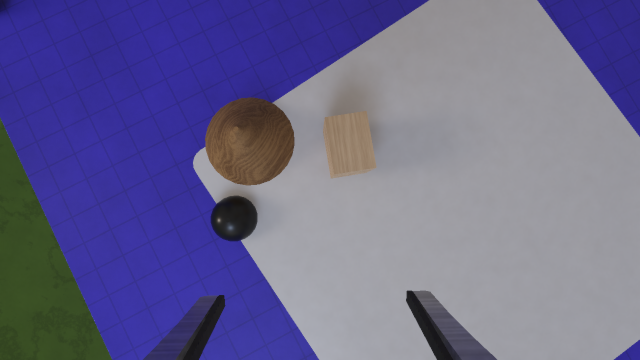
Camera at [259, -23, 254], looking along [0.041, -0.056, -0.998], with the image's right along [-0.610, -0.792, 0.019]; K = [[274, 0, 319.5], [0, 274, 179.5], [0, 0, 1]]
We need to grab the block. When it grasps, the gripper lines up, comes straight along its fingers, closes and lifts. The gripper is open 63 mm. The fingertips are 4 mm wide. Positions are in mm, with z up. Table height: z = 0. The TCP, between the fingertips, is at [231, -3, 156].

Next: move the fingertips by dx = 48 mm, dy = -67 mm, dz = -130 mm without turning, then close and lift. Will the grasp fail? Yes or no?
No

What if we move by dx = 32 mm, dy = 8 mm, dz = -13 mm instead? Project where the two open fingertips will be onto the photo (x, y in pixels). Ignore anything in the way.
[171, 236] and [329, 233]

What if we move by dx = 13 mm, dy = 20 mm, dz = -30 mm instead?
[194, 280] and [333, 277]

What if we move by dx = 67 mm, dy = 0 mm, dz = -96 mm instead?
[212, 172] and [302, 171]

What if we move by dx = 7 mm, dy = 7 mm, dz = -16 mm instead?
[213, 281] and [368, 278]

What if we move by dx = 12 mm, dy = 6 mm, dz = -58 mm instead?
[237, 251] and [350, 249]

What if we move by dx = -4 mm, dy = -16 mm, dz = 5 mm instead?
[267, 284] and [455, 279]

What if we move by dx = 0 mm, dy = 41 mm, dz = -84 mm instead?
[215, 291] and [313, 289]
